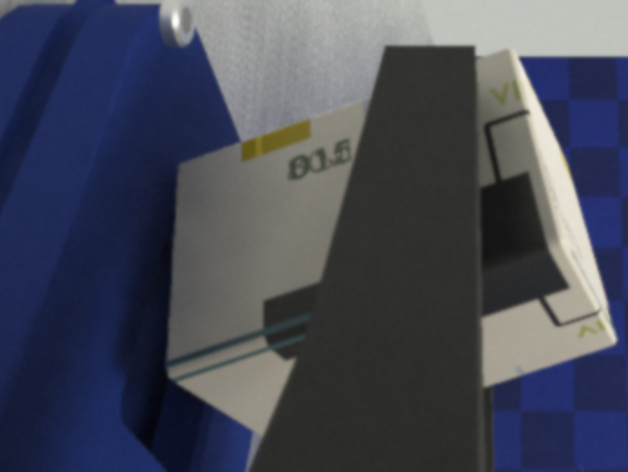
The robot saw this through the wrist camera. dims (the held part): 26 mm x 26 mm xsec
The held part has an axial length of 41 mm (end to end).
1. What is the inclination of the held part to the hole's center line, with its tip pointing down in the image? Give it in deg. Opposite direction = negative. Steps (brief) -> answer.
Tip at [232, 308]
30 mm back along its center line: [477, 225]
If it were straight, that would be at [493, 308]
The difference has a component of 80.1 px up in the image
At about 9.03 px/mm, that's 80.1 / 9.03 = 8.9 mm
Its back end leans asin(8.9 / 30) = 17° that way, so its tip points down in the image
So: 17
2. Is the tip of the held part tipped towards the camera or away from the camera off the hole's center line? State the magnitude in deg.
10 degrees away
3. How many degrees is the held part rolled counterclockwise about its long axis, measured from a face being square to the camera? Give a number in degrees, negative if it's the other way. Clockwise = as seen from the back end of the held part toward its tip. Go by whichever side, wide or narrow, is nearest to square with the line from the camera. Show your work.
Across its tip, its midline runs from [231, 420] to [233, 213]
Square to the camera, that would run from [262, 422] to [203, 200]
So it's rolled about 32° clockwise
So: -32
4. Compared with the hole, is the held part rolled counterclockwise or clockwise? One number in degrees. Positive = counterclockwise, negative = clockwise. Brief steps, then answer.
Across its tip, its midline runs from [231, 420] to [233, 213]
Matched to the hole, that would run from [231, 420] to [233, 213]
So it's rolled about 0°
So: 0
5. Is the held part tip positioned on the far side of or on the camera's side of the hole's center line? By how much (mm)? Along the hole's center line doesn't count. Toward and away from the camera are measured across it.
6.5 mm to the camera's side
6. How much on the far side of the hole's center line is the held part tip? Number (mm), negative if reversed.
-6.5
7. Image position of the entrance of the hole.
[189, 337]
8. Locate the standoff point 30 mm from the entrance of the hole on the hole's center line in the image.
[438, 337]
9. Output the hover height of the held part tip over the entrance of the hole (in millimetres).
6.9
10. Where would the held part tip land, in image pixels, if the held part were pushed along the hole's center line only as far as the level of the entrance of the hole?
[172, 309]
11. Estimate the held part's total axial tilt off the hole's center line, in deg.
20
